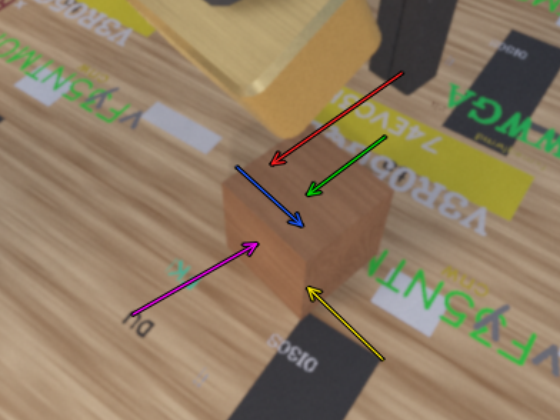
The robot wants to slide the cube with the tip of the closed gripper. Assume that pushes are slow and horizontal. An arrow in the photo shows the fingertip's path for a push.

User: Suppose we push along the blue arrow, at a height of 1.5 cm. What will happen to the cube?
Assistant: It slides along with almost no turn.
